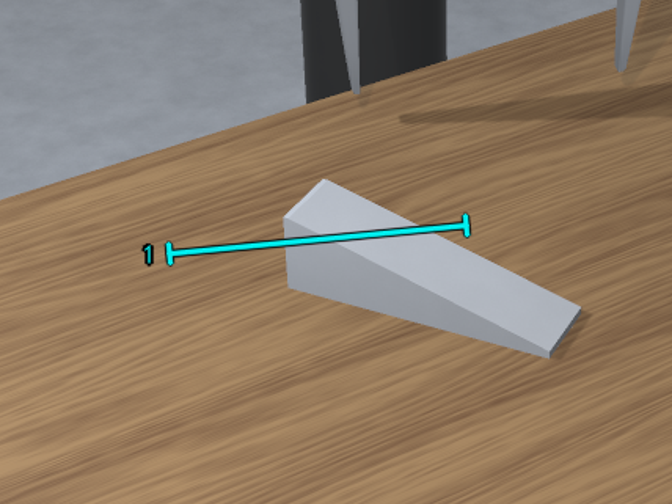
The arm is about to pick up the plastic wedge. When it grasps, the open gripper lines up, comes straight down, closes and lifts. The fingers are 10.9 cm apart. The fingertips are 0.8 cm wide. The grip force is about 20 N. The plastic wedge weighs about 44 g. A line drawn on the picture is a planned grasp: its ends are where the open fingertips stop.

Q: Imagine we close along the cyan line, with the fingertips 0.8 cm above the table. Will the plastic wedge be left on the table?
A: Yes.
